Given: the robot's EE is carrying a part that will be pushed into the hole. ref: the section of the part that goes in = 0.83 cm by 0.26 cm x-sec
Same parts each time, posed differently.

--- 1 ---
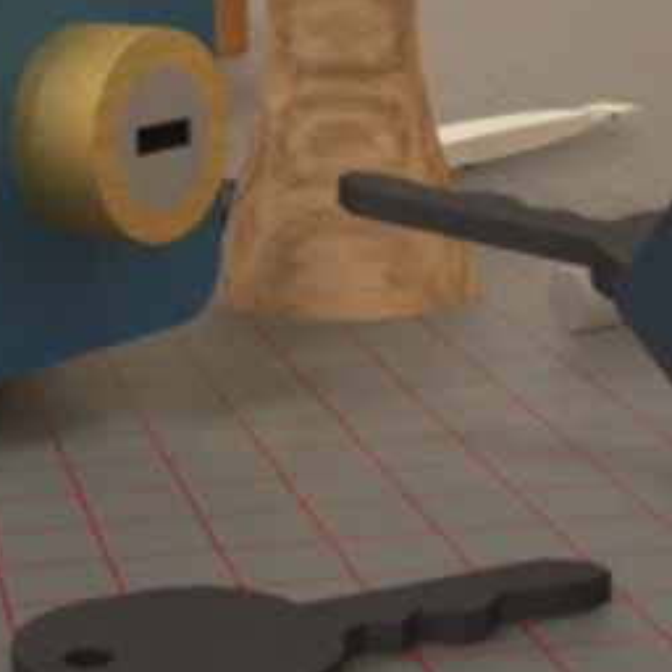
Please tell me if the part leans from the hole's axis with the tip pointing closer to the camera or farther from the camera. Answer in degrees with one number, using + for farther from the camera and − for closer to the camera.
-12.0
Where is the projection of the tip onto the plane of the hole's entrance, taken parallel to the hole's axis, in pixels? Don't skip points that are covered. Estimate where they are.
(170, 168)

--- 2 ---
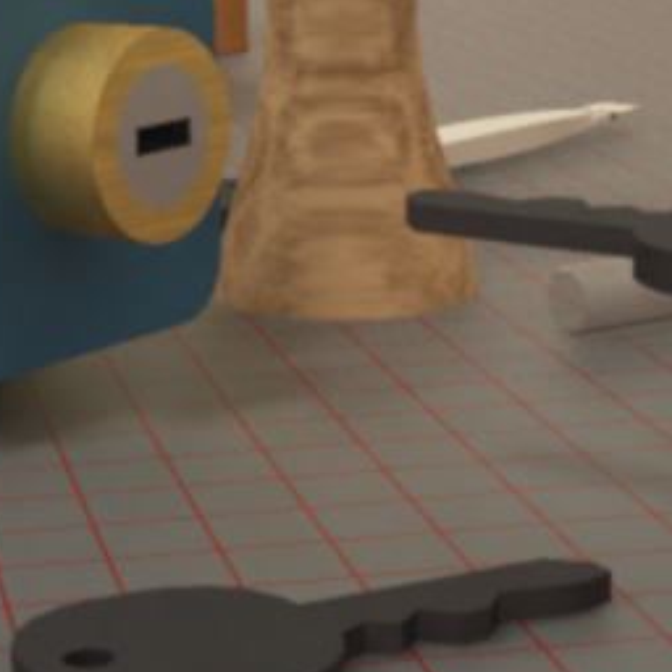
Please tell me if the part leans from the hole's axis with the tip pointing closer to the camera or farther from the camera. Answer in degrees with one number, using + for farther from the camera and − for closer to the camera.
2.3
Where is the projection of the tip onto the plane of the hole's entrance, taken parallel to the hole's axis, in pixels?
(166, 179)
